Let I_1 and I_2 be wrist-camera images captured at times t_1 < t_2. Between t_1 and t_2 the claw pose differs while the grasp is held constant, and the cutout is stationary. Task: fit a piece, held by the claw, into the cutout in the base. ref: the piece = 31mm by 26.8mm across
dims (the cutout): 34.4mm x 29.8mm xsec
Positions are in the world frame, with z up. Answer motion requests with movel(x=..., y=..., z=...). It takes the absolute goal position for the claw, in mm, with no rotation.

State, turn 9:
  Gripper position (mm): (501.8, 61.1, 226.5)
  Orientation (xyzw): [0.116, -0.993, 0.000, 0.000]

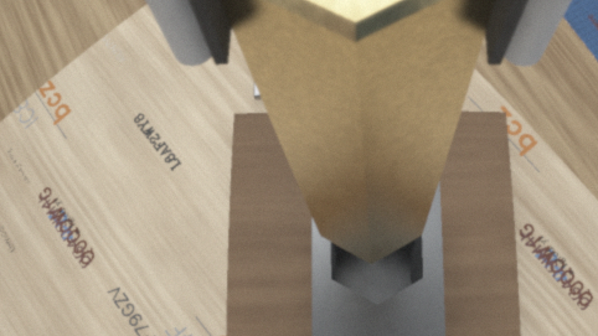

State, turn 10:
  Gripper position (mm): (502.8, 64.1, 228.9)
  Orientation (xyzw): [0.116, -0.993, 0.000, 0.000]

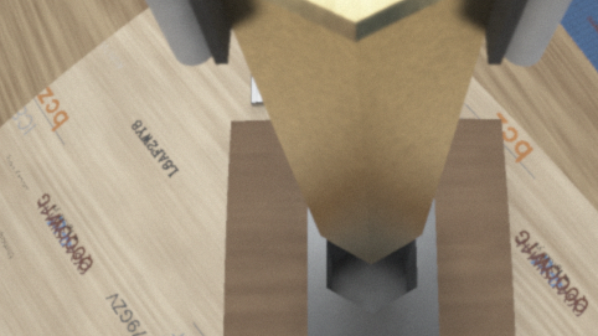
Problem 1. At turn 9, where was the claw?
(501.8, 61.1, 226.5)
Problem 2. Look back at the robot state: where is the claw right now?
(502.8, 64.1, 228.9)
